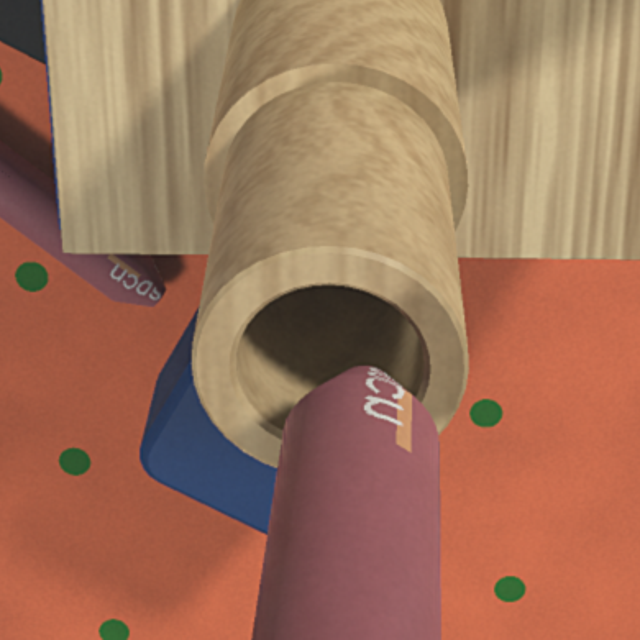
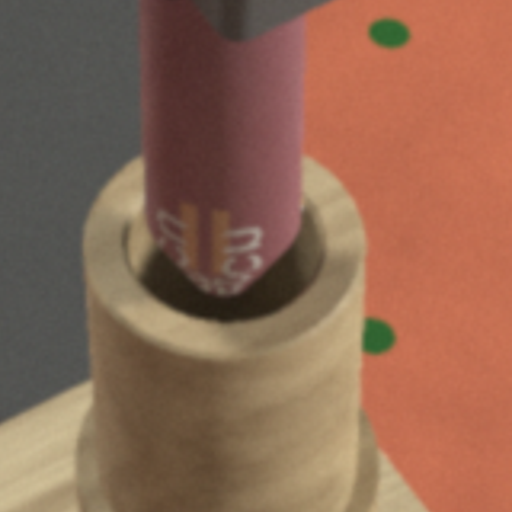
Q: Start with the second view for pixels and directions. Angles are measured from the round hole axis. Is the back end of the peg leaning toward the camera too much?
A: No
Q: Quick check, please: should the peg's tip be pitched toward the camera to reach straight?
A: No
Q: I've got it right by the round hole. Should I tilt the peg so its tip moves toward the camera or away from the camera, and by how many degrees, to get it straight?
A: Tip away from the camera, 3.2°
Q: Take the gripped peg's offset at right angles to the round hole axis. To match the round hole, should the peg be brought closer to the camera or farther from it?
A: Farther
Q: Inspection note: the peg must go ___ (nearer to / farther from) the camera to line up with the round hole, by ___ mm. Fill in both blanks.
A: Farther from, 3.4 mm
